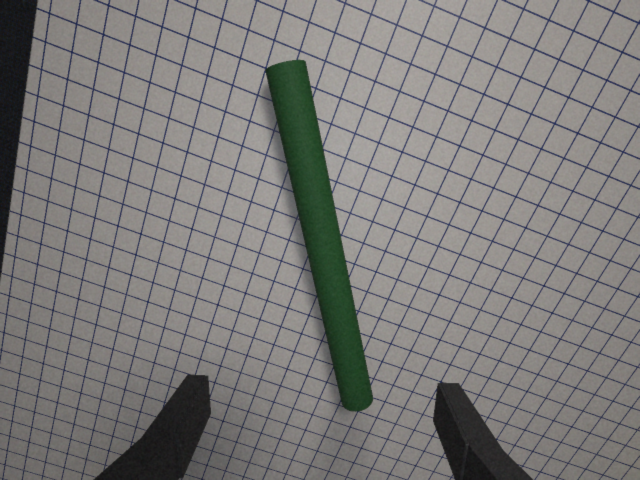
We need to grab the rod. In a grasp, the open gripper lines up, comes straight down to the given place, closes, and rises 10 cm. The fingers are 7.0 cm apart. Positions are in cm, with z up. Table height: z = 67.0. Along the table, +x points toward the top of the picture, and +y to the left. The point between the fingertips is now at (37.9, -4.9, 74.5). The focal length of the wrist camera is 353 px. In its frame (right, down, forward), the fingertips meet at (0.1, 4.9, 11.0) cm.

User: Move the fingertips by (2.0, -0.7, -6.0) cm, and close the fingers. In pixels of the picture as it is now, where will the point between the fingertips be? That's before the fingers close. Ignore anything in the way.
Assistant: (339, 270)

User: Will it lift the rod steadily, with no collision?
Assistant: No

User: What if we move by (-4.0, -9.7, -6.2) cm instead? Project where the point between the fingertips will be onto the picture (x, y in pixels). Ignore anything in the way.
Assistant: (516, 382)

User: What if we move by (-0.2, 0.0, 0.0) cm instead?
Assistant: (321, 404)

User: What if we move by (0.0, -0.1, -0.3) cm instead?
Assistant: (323, 392)

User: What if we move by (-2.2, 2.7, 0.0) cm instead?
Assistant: (241, 452)

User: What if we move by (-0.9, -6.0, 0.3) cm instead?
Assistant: (515, 432)
